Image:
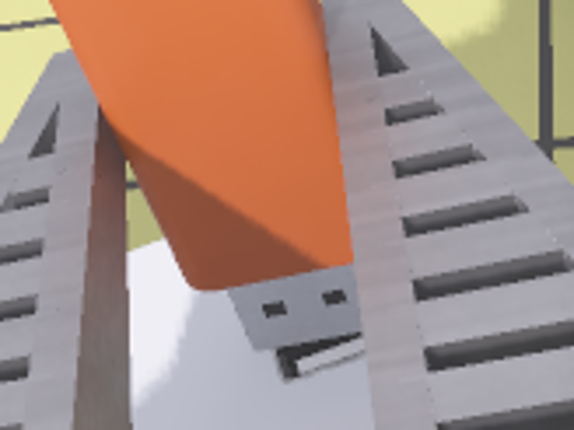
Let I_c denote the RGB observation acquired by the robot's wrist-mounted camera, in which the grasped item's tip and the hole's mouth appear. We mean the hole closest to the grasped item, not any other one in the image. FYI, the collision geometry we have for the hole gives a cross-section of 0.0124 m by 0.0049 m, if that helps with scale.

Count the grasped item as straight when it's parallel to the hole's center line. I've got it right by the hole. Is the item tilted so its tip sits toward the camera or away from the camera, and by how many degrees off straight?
Tip toward the camera, 2.3°
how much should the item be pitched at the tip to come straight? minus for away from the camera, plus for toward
-2.3°
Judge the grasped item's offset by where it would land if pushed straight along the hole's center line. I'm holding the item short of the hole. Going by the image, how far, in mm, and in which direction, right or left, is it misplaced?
1 mm, left
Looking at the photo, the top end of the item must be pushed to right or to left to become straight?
left
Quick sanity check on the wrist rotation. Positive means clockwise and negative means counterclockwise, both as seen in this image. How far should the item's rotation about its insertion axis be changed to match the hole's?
-8.8°
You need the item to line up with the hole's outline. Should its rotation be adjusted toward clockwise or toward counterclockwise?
It should be adjusted toward counterclockwise.
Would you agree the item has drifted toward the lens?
No
